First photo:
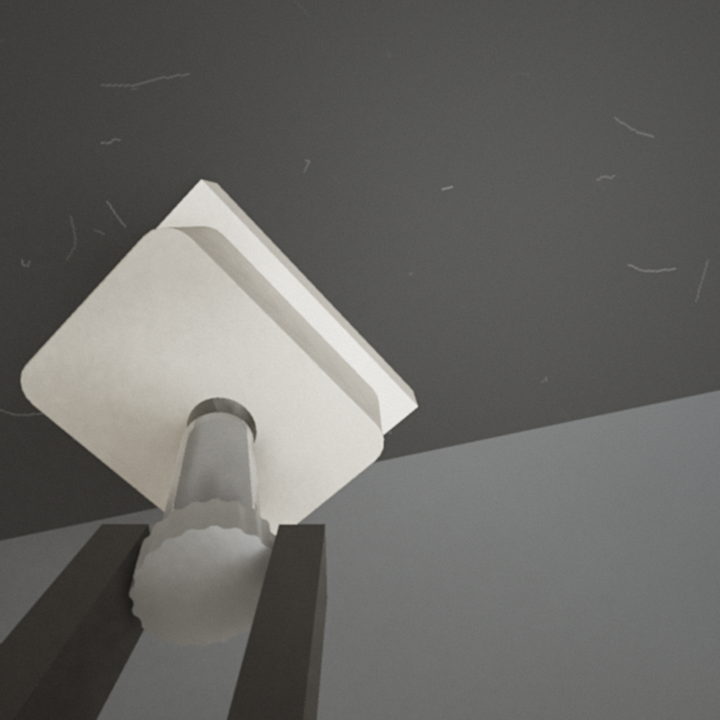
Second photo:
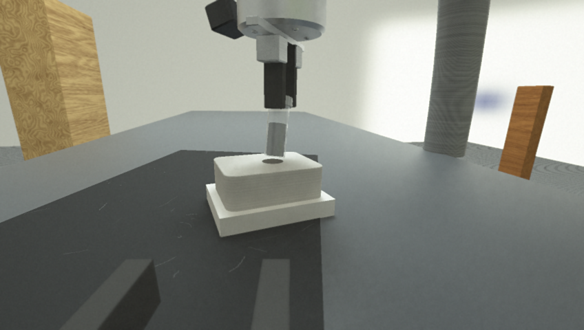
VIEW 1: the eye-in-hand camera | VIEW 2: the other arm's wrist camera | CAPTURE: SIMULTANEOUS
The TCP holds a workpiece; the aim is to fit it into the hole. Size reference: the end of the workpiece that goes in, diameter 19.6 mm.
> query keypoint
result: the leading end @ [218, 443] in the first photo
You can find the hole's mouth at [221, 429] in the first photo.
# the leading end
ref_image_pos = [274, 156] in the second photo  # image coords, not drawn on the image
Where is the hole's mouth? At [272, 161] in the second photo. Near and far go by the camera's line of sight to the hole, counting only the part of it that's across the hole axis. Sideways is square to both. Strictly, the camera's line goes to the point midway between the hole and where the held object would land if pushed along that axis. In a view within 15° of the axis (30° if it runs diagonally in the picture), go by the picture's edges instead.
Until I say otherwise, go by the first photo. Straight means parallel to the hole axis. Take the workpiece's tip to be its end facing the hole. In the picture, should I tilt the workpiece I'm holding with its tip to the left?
No
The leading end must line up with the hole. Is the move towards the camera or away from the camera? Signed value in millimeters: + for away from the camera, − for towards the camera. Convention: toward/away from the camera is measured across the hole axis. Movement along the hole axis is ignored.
-1.7
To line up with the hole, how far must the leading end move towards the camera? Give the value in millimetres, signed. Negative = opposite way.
1.7
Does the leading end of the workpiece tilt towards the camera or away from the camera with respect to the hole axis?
away
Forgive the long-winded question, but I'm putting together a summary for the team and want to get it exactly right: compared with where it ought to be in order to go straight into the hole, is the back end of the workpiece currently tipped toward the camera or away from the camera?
Toward
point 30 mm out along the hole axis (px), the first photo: [183, 487]
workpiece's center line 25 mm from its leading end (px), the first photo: [214, 490]
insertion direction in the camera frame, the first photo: [0.00, -0.30, 0.96]
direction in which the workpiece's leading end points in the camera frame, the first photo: [-0.26, -0.27, 0.93]
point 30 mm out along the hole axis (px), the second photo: [272, 129]
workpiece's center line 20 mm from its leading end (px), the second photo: [276, 135]
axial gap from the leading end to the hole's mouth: 4.4 mm
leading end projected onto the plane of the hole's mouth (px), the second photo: [274, 161]
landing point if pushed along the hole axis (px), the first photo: [222, 436]
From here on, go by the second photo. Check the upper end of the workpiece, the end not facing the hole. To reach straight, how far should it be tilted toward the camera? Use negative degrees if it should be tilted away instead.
14.3°
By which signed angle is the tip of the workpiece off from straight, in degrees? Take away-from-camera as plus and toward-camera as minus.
-14.3°
